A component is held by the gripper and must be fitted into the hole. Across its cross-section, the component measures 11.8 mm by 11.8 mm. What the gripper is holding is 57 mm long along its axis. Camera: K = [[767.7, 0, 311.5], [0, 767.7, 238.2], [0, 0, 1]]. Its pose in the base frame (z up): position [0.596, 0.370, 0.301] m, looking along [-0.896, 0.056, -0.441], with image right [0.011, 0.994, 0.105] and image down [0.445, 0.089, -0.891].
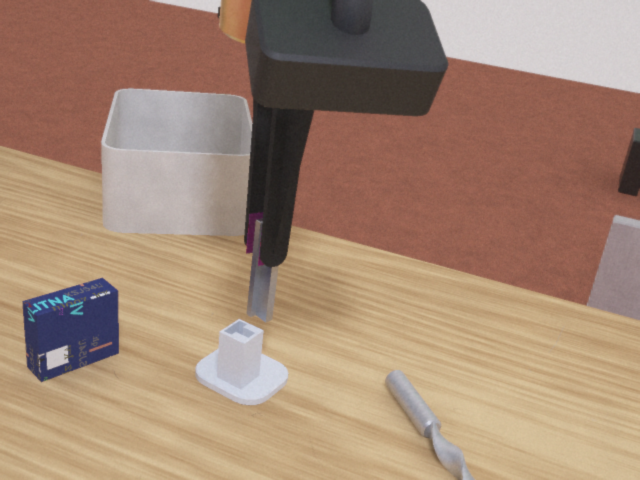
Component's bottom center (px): (261, 316)
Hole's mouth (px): (241, 330)
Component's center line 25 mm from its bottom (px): (266, 276)
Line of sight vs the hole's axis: 57°
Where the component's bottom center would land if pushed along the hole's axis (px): (261, 321)
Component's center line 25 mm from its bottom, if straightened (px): (265, 275)

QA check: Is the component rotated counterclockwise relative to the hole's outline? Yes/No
No

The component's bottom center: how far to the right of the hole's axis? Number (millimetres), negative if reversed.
10.0

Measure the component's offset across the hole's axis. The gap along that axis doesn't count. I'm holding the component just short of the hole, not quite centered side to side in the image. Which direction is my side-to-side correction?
Leftward.

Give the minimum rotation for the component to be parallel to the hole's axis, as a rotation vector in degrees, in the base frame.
[1, -1, 0]

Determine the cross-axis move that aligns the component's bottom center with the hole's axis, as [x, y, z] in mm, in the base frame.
[10.5, -9.8, 0.0]

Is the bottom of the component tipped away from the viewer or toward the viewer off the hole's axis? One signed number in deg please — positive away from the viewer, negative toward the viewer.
1

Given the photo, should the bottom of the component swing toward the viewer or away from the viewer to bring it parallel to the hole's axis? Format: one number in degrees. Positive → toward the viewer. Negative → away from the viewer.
1

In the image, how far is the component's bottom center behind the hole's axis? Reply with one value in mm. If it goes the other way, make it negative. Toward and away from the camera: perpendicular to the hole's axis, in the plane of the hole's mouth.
10.3

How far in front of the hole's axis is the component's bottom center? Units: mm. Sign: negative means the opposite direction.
-10.3

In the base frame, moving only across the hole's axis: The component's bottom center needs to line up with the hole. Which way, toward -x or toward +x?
+x
